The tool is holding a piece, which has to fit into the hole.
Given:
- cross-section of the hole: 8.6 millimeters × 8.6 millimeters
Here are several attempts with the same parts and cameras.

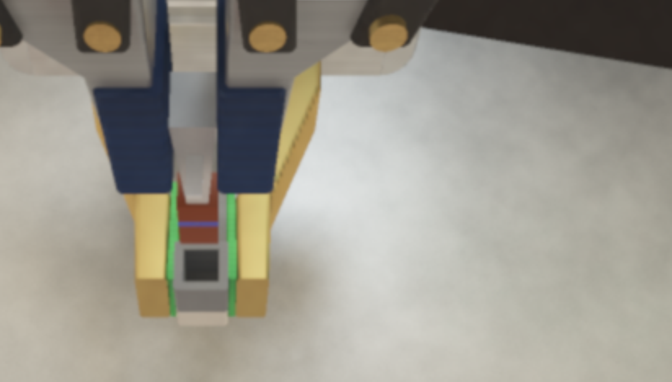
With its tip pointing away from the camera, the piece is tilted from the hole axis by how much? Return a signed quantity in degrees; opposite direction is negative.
0
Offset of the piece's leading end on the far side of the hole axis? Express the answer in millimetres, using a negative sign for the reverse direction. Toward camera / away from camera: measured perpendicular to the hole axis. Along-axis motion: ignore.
0.0
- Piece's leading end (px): [199, 228]
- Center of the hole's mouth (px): [201, 264]
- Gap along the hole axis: 17.6 mm

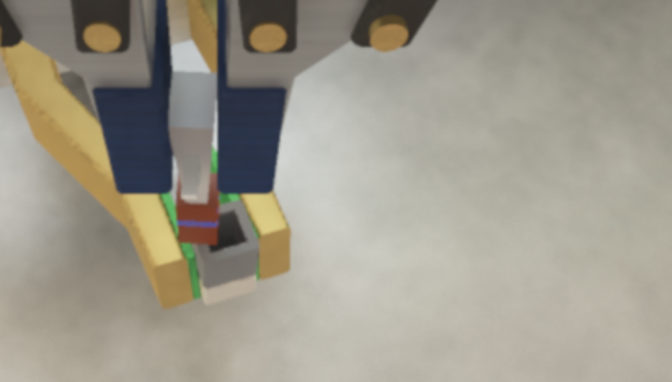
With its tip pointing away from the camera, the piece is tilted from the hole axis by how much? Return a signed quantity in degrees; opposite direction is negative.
0
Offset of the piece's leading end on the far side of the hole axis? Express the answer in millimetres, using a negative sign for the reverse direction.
-1.2
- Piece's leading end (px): [199, 228]
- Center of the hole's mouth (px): [222, 230]
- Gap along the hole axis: 3.3 mm

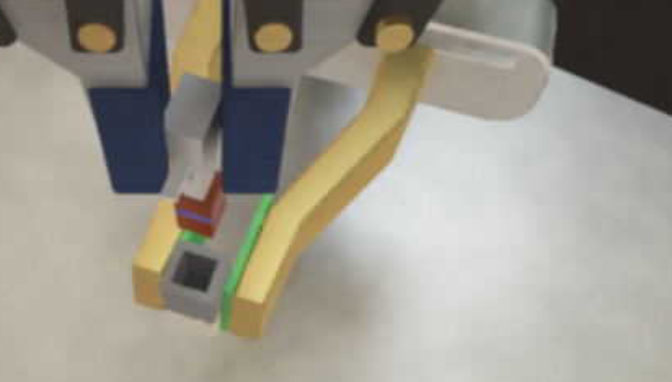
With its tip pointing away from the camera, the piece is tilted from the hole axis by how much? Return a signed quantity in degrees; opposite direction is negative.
3
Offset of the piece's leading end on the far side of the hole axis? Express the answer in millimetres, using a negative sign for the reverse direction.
7.8
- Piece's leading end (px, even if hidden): [201, 217]
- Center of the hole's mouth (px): [194, 270]
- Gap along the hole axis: 10.4 mm

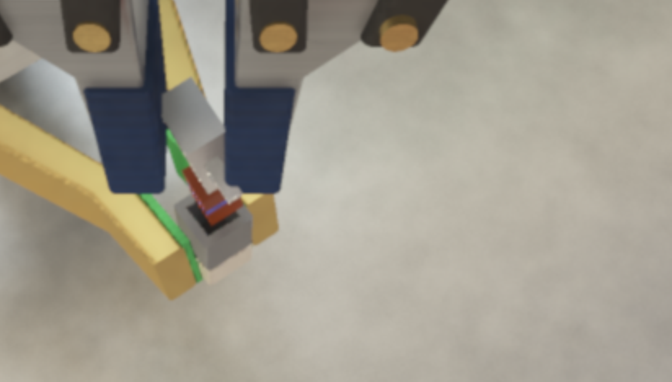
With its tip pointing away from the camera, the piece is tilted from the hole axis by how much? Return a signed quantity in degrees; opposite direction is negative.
8
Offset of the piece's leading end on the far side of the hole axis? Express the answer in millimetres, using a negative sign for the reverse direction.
1.0
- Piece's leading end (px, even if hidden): [218, 201]
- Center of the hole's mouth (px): [213, 211]
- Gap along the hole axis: 2.8 mm

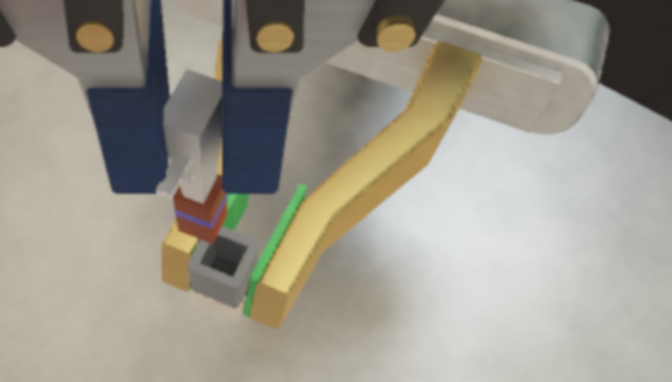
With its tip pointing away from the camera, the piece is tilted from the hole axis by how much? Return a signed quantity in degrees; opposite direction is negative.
0
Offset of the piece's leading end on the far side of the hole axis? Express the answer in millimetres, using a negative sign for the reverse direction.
2.4
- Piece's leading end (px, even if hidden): [203, 223]
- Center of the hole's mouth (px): [223, 254]
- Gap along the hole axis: 11.7 mm

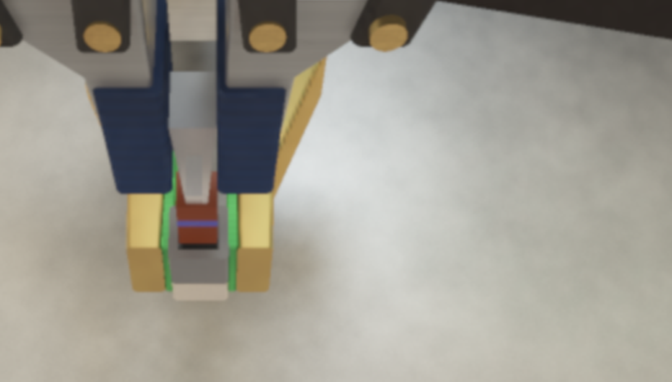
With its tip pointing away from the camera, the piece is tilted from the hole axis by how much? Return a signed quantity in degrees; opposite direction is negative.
0
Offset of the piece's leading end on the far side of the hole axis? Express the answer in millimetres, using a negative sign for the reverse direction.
0.0
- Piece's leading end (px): [198, 227]
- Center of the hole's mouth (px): [198, 231]
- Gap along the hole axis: 1.8 mm

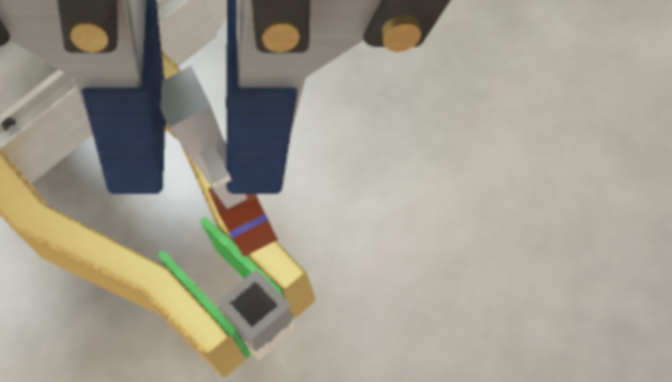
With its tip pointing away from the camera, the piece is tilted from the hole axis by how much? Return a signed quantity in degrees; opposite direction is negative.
-15
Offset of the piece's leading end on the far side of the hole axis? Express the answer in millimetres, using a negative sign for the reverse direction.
6.1
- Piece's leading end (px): [254, 235]
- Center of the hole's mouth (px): [253, 304]
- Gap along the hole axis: 26.7 mm

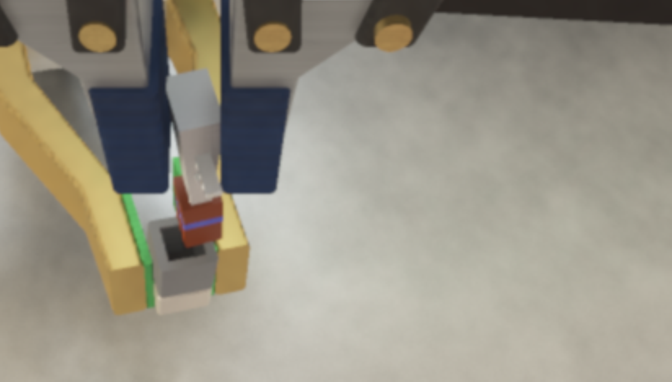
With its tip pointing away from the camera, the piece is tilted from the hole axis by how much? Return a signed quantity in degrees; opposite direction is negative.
2
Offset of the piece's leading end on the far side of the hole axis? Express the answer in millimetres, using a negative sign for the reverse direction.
1.3
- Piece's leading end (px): [199, 228]
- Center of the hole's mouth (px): [183, 241]
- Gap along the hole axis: 4.1 mm
